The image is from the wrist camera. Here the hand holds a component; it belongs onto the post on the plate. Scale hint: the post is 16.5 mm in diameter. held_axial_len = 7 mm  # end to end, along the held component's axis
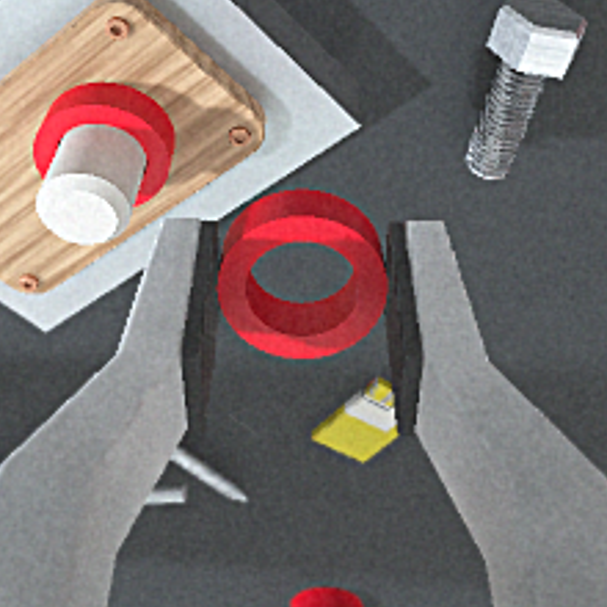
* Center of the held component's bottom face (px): (301, 258)
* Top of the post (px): (80, 218)
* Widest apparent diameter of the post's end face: 73 px
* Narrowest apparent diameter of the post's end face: 52 px
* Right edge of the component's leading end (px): (380, 271)
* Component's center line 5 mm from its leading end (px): (302, 279)
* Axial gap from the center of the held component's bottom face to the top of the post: 0.0085 m
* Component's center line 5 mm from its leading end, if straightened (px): (301, 283)
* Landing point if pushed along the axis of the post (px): (302, 219)
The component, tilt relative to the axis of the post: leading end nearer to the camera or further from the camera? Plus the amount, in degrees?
11° further
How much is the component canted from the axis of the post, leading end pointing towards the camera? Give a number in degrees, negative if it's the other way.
-11
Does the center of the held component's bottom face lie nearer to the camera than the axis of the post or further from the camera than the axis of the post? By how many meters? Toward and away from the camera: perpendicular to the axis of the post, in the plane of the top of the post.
0.0081 m nearer
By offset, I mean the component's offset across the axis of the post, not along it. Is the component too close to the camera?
Yes.
